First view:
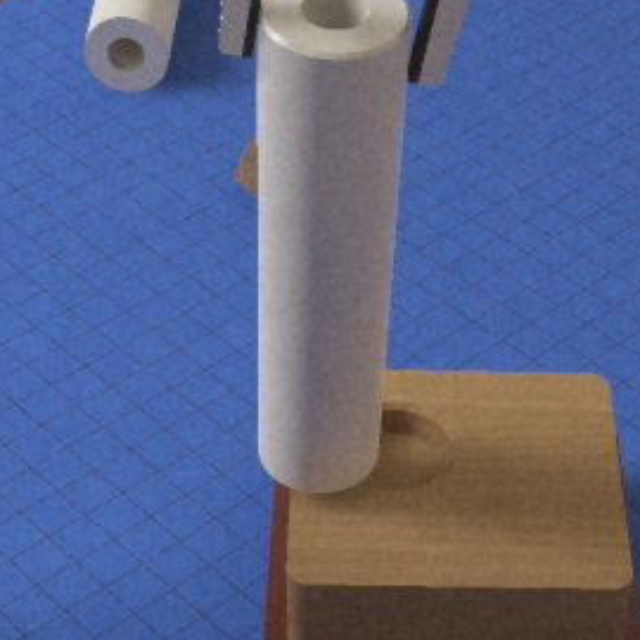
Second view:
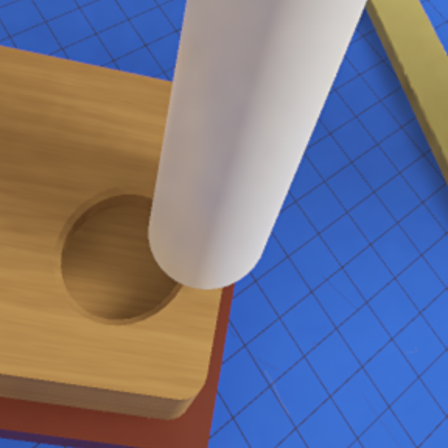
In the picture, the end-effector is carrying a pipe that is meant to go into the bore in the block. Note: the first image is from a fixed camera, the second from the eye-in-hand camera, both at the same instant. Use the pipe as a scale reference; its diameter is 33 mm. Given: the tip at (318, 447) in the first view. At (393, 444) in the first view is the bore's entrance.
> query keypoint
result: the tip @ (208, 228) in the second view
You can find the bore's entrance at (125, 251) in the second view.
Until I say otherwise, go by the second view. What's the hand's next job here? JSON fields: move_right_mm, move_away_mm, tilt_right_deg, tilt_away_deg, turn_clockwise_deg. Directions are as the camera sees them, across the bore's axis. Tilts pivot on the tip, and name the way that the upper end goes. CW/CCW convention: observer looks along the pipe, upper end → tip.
{"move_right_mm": -20.0, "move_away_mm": -10.0, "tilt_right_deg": 3, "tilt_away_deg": -5, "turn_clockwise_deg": 0}
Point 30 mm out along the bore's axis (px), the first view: (396, 362)
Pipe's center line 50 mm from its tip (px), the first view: (323, 315)
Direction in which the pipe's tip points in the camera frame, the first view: [-0.06, 0.63, 0.78]
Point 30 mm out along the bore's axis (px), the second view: (133, 212)
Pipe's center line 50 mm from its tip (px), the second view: (235, 135)
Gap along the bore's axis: 6 mm
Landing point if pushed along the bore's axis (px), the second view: (205, 235)
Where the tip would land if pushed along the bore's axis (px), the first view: (318, 463)
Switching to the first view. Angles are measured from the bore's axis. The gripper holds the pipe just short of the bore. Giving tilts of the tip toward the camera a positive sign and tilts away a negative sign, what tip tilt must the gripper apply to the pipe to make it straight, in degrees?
+5°
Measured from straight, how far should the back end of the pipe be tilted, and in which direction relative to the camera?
5°, away from the camera
